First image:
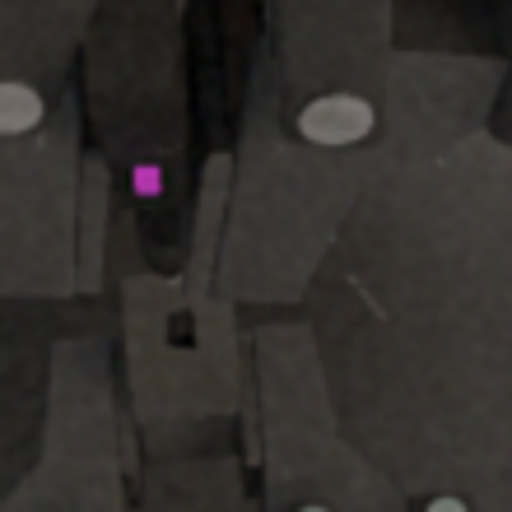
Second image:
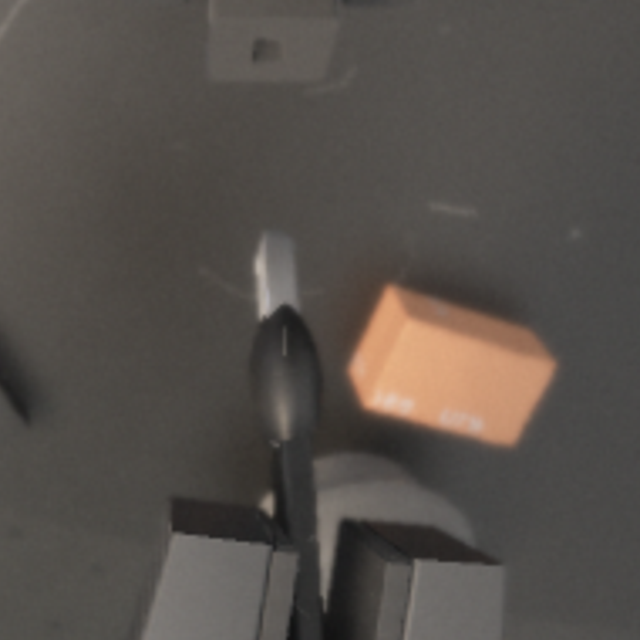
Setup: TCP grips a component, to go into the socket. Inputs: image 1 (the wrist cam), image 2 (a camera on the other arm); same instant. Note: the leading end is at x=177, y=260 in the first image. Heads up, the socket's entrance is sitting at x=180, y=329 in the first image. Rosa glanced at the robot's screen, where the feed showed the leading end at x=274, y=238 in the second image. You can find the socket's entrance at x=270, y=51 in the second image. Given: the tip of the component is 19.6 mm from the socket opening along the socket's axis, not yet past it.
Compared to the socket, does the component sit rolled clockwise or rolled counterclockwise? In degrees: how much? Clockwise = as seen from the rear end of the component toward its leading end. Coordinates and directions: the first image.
3.1° clockwise
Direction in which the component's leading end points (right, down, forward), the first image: [0.14, 0.03, 0.99]
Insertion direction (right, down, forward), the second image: [-0.01, -0.94, 0.33]
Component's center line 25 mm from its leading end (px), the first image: x=163, y=188
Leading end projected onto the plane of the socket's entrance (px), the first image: x=184, y=340
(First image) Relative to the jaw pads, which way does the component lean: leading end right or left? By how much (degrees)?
8.6° right
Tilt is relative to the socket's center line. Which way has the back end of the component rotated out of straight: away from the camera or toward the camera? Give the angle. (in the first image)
Toward the camera, 13.5°
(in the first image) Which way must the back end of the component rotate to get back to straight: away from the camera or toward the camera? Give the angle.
Away from the camera, 13.5°
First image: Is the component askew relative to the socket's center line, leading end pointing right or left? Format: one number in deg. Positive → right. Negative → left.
+1.5
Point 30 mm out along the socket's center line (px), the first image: x=167, y=196
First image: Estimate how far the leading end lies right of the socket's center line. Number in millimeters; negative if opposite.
+0.4
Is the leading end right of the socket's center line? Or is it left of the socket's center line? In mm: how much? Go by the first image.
0.4 mm right
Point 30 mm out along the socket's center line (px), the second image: x=279, y=353
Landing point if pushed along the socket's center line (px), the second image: x=267, y=44
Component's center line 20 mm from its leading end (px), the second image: x=289, y=448
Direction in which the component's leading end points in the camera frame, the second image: [-0.04, -0.84, 0.54]
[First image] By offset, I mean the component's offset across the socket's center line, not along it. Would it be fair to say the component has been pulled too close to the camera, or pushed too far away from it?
pulled
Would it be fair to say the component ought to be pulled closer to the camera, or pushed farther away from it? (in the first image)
pushed
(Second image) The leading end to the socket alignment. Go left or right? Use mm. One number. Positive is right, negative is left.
+0.2
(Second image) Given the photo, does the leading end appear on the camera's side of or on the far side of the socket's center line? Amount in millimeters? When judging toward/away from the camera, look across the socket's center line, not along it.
1.5 mm to the camera's side
